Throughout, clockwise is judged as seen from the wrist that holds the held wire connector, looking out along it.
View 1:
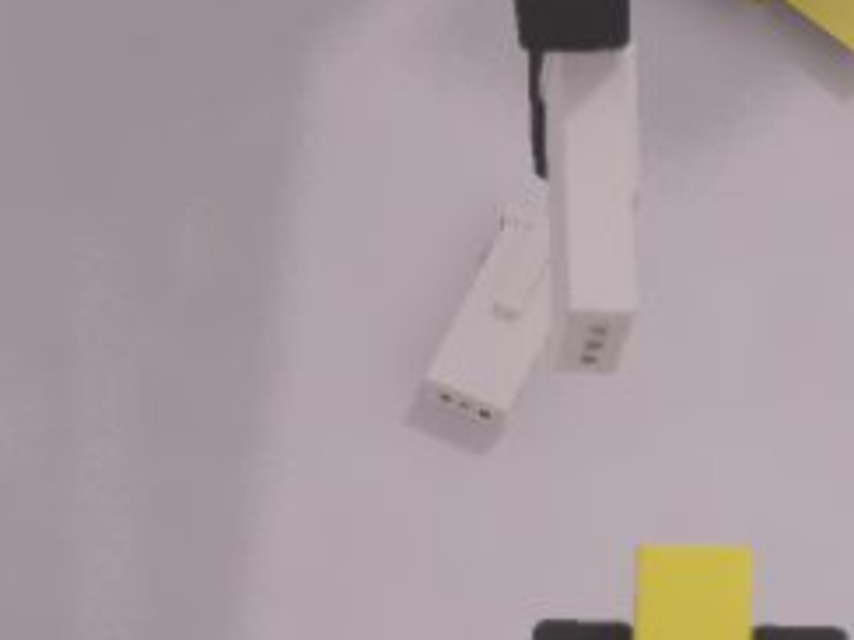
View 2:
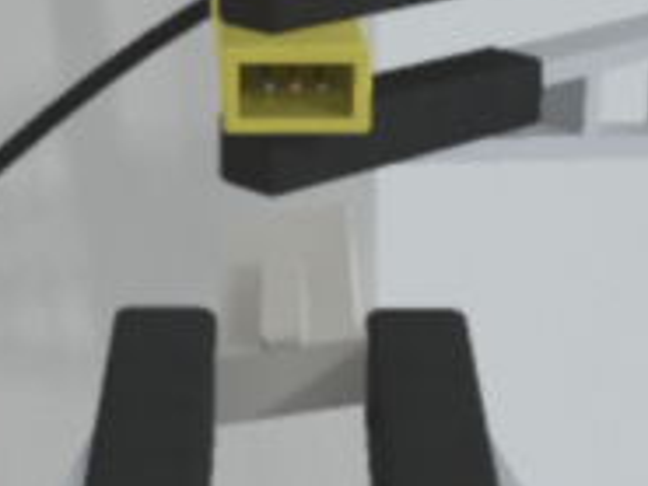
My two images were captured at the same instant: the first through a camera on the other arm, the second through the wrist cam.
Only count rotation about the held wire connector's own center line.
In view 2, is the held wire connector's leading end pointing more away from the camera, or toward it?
Away

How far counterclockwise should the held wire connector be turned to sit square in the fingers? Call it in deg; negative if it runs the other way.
-10
